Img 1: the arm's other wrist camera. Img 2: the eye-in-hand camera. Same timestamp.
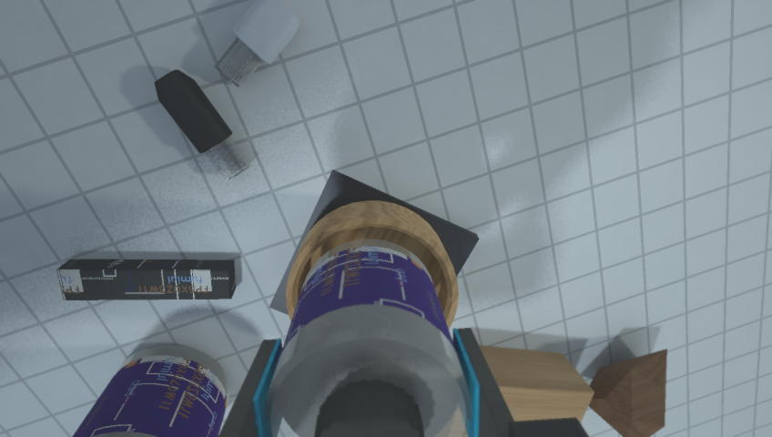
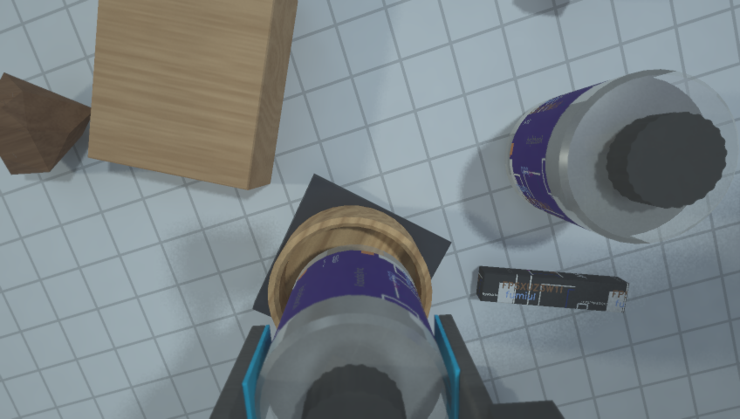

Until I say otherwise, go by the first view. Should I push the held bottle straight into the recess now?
Yes. It's lined up and straight, so guide it straight in.
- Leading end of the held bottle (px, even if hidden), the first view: (368, 299)
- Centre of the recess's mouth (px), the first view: (373, 299)
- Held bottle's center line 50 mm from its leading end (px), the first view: (369, 372)
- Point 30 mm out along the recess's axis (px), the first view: (373, 337)
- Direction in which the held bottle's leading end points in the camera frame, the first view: [-0.05, -0.31, 0.95]
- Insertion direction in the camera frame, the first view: [-0.04, -0.31, 0.95]
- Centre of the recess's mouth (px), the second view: (350, 297)
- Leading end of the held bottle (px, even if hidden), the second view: (354, 303)
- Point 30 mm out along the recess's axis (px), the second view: (349, 328)
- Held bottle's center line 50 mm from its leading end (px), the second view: (354, 365)
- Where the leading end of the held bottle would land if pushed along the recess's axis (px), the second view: (354, 300)
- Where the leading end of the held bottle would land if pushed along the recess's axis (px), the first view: (368, 296)
